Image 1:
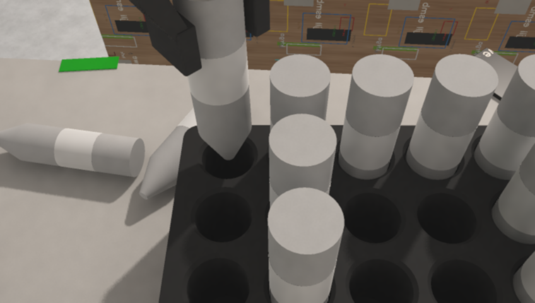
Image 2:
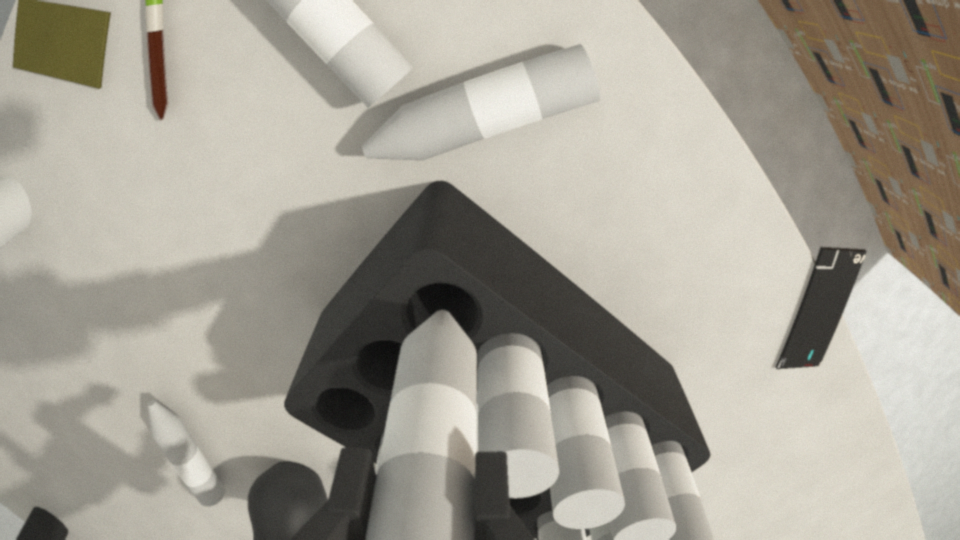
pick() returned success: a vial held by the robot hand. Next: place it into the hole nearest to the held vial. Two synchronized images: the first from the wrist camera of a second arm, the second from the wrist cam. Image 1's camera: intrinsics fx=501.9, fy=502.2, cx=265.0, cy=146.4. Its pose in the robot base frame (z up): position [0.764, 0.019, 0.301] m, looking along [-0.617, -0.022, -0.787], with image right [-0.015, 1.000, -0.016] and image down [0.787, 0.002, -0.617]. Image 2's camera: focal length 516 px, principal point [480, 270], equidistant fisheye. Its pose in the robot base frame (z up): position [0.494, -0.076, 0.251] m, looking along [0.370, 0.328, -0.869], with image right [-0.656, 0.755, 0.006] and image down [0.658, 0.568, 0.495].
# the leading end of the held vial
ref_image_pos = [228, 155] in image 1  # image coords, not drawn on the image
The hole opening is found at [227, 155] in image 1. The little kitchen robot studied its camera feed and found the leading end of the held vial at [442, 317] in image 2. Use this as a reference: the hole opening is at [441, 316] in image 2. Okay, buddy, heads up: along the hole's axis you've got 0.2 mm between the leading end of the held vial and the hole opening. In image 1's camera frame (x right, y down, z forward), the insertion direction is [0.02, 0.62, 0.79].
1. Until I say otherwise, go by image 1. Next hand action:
It's lined up and straight, so guide it straight in.
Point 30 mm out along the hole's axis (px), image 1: [223, 119]
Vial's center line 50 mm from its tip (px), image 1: [220, 92]
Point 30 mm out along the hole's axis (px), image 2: [437, 363]
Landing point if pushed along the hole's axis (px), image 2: [442, 317]
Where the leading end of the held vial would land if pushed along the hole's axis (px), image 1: [228, 155]
